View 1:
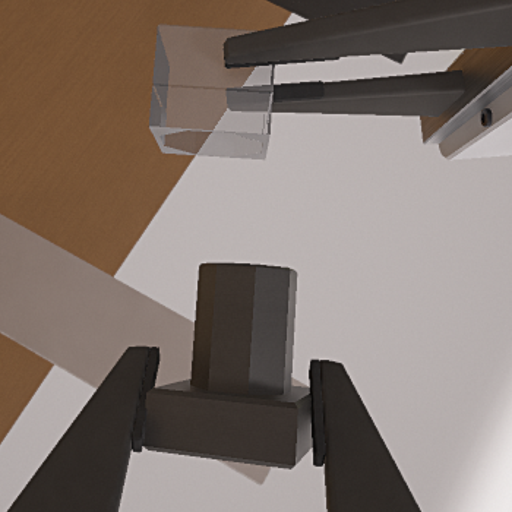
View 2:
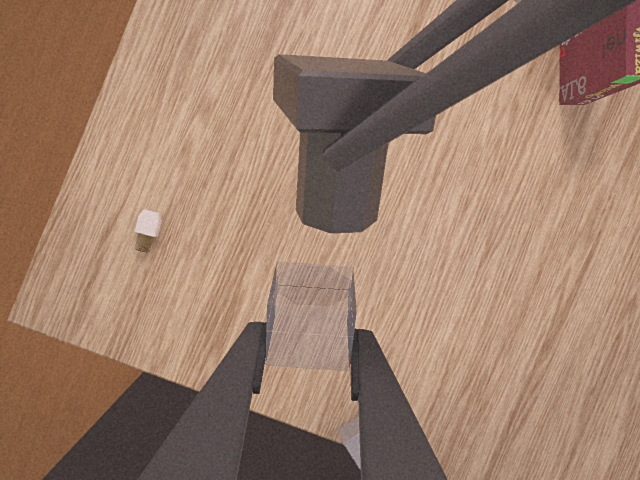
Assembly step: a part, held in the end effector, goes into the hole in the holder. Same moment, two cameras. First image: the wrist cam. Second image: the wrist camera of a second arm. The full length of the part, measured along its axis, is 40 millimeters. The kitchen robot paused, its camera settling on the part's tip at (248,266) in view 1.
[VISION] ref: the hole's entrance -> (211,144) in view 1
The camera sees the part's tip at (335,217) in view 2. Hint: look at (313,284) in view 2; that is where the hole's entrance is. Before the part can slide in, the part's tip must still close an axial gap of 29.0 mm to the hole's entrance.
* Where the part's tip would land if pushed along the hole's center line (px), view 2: (328,304)
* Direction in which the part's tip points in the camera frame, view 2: [-0.08, 0.89, 0.45]
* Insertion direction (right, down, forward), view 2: [-0.07, 0.89, 0.44]
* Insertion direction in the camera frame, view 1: [0.07, -0.99, 0.12]
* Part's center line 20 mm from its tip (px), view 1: (243,355)
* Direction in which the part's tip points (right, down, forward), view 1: [0.07, -0.99, 0.13]
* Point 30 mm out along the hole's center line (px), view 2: (319,198)
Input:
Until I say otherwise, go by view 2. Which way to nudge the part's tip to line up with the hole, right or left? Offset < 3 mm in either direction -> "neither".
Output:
Left
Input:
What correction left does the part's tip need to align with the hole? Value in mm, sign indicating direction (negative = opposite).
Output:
5.0
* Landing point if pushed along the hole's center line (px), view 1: (257,142)
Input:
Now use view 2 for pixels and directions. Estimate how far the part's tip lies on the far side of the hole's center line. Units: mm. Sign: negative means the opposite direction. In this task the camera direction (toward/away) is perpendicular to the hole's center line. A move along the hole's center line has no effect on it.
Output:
-10.7
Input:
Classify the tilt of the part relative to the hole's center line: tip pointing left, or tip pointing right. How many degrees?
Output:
1° left
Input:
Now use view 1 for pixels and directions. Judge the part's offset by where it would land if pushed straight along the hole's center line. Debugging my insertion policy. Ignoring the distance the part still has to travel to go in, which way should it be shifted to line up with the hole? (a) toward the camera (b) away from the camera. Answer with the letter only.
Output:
b
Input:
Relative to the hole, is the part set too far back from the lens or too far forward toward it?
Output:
Too far forward toward the lens, 5.1 mm.
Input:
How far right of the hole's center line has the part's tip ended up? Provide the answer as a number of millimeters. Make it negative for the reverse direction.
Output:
10.7
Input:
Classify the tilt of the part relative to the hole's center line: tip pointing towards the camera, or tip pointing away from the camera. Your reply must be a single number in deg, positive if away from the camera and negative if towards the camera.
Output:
1
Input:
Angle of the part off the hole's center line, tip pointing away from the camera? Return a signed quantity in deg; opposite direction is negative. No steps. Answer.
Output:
1
